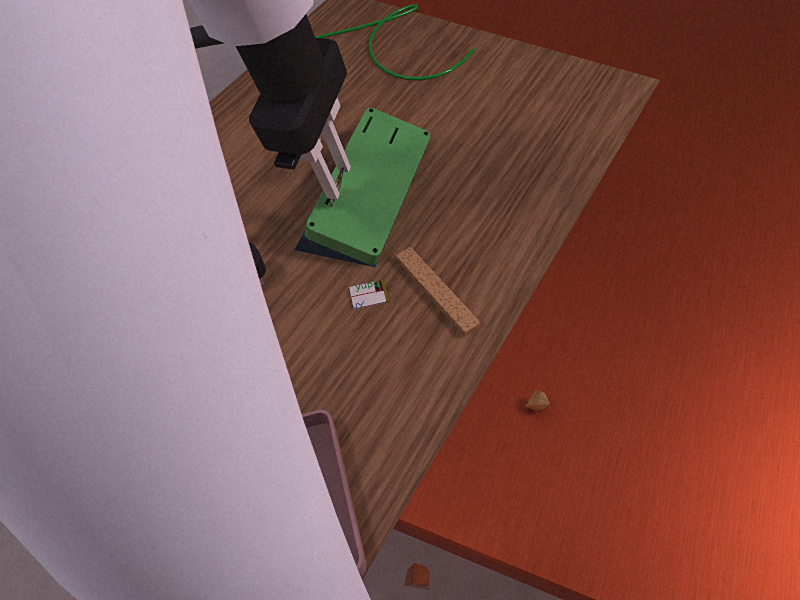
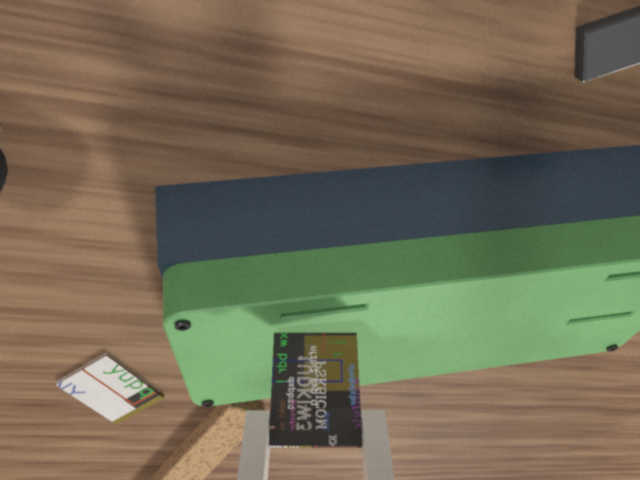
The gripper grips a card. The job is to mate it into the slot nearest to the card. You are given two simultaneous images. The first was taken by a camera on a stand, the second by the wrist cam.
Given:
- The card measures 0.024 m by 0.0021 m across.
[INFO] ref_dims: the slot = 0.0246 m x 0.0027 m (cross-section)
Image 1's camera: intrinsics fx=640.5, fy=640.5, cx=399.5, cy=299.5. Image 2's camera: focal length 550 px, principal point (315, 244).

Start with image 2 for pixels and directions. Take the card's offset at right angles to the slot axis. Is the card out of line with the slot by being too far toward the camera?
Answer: No
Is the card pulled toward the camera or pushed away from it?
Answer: pushed
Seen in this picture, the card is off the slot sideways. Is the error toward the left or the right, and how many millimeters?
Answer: Toward the left, 4 mm
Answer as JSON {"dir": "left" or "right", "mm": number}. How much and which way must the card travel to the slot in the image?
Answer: {"dir": "right", "mm": 4}
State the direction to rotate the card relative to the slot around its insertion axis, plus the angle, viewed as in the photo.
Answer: clockwise, 3°
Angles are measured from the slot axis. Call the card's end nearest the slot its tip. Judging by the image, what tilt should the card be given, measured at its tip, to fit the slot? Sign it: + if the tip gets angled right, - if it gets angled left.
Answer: -9°
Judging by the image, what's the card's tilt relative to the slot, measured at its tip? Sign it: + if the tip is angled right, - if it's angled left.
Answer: 9°
